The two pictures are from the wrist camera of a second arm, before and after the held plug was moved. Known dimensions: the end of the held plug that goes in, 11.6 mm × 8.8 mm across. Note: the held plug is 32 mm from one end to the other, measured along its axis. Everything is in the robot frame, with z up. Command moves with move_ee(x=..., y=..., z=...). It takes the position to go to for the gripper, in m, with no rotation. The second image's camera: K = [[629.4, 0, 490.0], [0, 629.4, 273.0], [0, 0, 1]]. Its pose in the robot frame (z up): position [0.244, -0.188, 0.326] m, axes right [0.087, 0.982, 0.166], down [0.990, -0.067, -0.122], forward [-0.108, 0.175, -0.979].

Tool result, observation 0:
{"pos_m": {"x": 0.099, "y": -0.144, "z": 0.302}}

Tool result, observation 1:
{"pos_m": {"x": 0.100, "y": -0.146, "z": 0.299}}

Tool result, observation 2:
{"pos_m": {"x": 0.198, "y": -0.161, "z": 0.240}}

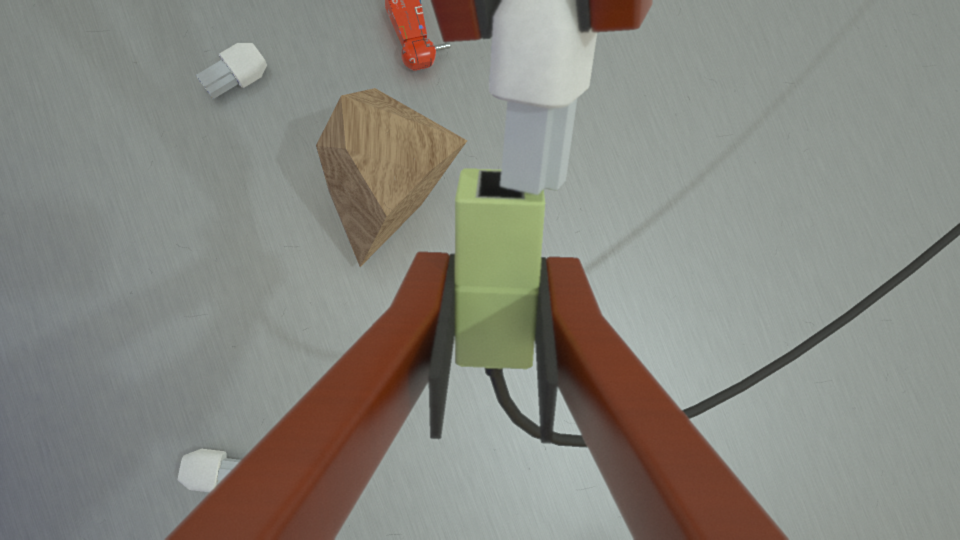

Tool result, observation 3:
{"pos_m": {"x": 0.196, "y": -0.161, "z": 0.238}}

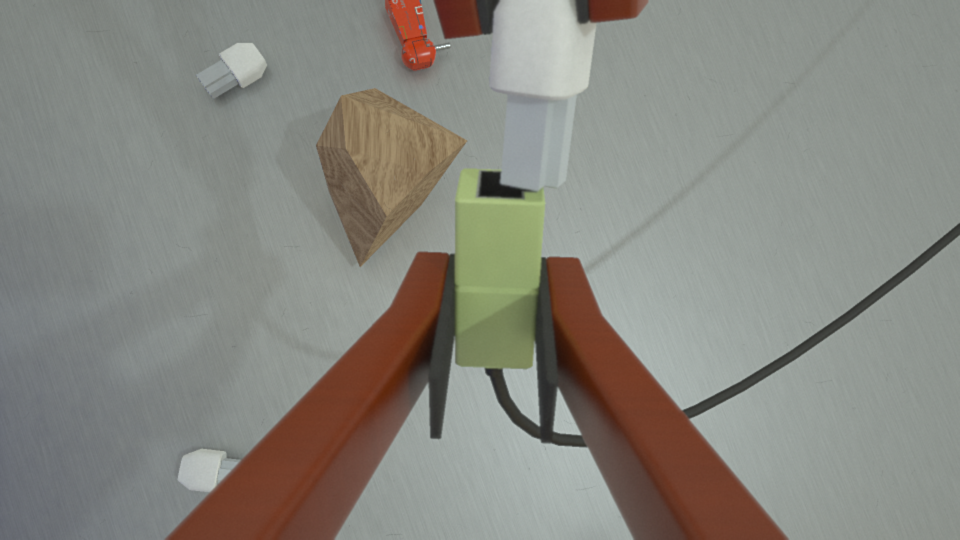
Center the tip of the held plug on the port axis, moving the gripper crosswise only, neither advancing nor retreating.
move_ee(x=0.195, y=-0.166, z=0.237)
